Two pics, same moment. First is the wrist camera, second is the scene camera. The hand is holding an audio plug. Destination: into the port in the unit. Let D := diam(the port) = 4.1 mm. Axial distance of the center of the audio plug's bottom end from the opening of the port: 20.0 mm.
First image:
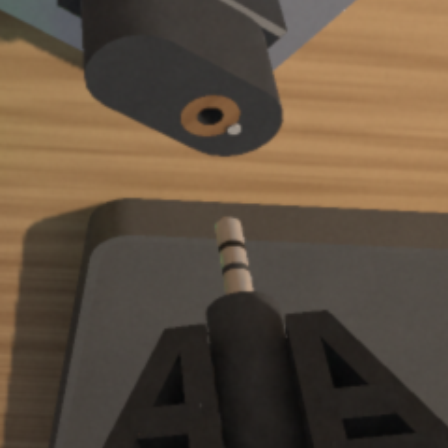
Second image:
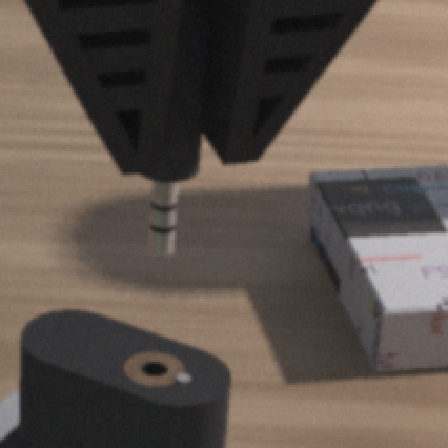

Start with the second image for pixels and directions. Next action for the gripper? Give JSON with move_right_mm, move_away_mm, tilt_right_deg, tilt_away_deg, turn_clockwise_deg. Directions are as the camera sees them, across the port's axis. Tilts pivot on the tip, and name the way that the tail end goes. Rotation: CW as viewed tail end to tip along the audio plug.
{"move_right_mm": 0.2, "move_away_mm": 0.1, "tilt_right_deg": 0, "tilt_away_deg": 0, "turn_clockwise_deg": 0}
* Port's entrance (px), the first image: [210, 116]
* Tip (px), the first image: [227, 222]
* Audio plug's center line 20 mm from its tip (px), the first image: [249, 354]
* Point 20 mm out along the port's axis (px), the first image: [228, 222]
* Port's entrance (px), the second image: [154, 369]
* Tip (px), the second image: [160, 253]
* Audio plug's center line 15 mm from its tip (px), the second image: [166, 160]
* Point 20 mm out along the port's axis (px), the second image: [161, 253]
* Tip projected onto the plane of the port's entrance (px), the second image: [153, 369]
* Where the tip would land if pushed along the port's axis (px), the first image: [208, 116]
